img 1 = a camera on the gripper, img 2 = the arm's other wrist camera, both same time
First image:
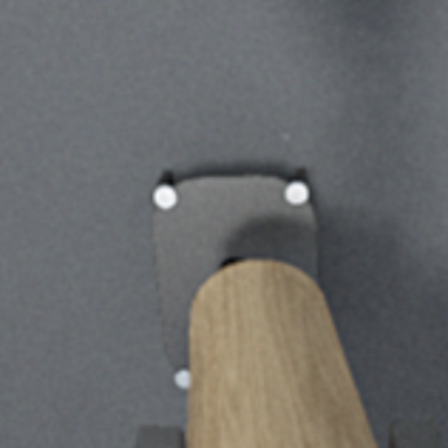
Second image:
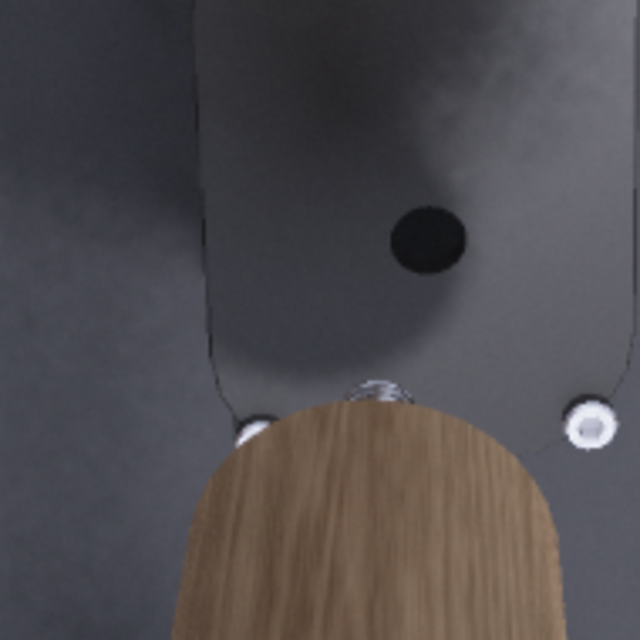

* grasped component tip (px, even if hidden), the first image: [254, 286]
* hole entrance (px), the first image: [233, 269]
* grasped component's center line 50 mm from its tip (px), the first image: [269, 386]
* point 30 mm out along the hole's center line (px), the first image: [228, 315]
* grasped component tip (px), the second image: [378, 411]
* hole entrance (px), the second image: [428, 240]
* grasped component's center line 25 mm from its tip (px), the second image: [371, 609]
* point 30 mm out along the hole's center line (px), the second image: [453, 424]
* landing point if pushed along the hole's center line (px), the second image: [368, 279]
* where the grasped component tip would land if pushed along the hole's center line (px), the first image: [256, 255]

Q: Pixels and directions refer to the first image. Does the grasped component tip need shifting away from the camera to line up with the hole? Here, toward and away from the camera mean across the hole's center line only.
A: yes

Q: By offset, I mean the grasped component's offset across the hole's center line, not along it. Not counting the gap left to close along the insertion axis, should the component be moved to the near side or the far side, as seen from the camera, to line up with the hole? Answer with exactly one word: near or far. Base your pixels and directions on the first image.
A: far

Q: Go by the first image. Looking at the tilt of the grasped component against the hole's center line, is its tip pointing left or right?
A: left

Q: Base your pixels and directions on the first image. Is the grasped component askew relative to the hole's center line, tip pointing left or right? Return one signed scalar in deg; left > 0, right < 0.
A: 4

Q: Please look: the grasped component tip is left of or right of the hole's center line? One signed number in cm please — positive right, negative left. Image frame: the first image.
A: 0.62

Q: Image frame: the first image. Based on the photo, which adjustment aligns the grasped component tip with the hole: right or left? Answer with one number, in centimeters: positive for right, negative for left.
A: -0.62

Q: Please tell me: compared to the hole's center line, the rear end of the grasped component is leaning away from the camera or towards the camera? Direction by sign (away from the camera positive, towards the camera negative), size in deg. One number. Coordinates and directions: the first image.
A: -1
